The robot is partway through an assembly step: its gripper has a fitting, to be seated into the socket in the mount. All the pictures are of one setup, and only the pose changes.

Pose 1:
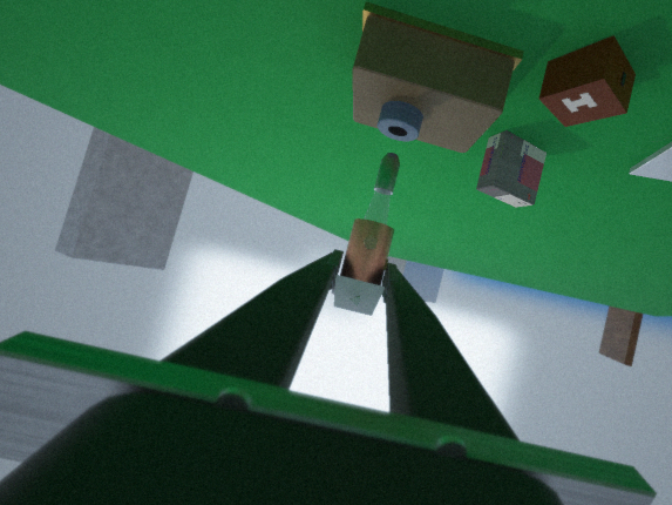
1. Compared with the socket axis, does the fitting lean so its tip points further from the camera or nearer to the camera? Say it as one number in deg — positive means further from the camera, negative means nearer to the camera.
1
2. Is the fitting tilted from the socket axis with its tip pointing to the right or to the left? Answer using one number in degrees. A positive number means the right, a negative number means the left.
0
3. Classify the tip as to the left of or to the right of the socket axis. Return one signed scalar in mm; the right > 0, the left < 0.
0.7
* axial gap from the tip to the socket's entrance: 11.5 mm

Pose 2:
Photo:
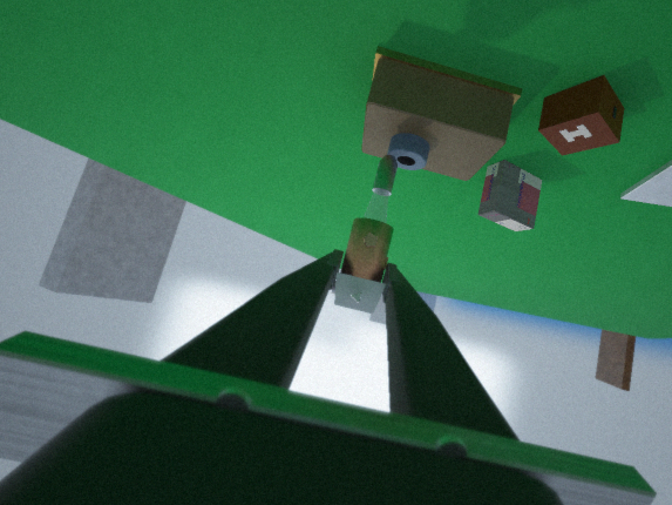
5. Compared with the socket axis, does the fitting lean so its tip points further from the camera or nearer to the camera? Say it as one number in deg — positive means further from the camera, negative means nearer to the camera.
0
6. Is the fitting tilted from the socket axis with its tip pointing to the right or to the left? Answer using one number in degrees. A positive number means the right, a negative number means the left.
0
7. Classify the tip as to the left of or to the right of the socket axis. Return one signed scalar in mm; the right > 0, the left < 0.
-8.5
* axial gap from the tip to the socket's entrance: 2.1 mm

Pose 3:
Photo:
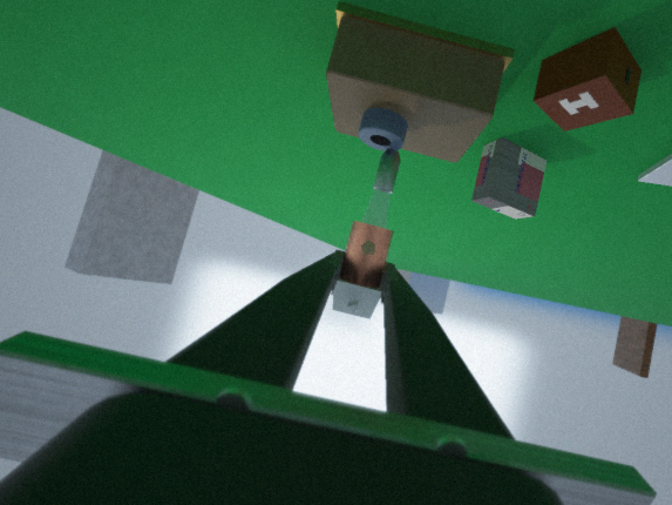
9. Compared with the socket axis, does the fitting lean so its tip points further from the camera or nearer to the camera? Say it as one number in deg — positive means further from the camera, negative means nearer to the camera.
-9
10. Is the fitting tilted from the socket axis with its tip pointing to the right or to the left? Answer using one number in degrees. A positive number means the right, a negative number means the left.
0
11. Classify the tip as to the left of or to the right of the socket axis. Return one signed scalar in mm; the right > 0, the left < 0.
6.8
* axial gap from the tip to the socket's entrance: 0.6 mm

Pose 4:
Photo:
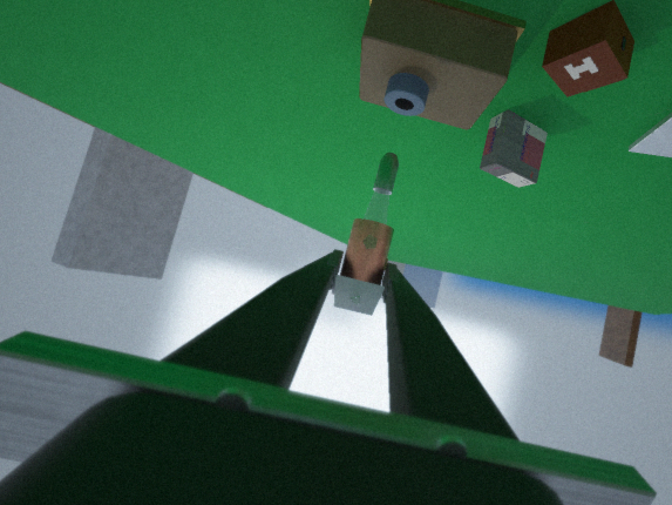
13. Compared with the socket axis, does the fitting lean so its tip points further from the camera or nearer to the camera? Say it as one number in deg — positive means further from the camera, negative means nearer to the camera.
0
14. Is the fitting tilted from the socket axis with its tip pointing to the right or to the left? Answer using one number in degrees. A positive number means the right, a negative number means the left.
0
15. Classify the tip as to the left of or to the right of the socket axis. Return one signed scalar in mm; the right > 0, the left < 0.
0.0
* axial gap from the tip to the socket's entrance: 27.4 mm

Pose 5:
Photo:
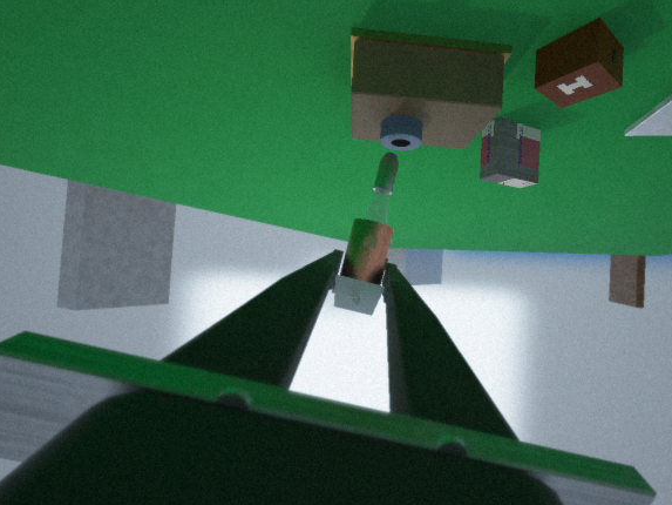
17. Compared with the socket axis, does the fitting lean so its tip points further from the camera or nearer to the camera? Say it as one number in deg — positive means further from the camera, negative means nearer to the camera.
3
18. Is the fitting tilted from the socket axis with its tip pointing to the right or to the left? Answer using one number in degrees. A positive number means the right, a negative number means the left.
10
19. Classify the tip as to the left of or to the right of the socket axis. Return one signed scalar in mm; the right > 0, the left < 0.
-4.2
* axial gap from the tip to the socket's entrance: 6.9 mm

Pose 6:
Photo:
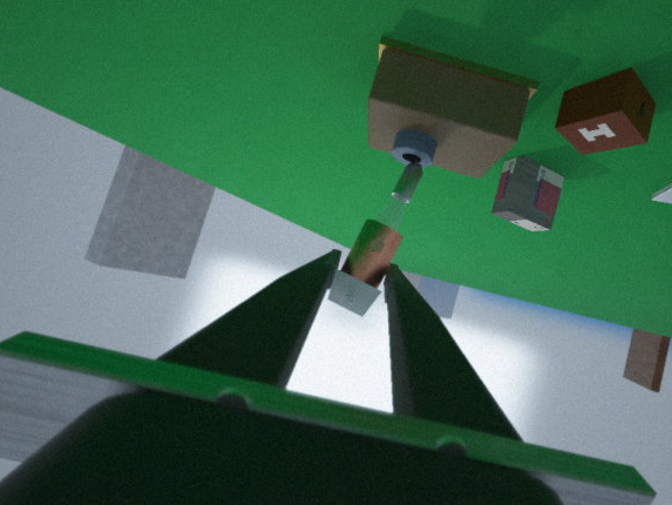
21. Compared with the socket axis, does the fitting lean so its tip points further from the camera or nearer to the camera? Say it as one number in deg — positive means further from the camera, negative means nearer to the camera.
1
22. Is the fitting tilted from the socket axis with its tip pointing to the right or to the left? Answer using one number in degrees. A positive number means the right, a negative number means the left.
11
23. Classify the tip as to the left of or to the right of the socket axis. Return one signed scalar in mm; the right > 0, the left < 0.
3.6
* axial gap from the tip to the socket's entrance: 2.1 mm
